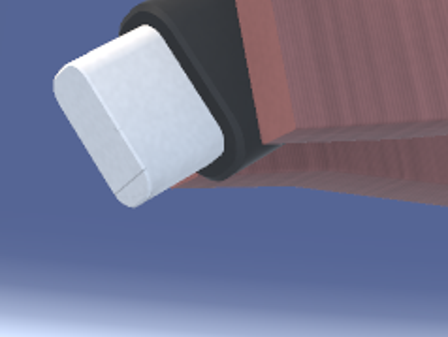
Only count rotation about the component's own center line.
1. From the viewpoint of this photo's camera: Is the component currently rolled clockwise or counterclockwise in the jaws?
counterclockwise
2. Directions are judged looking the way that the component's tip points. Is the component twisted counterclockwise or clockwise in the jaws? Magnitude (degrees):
clockwise, 7°
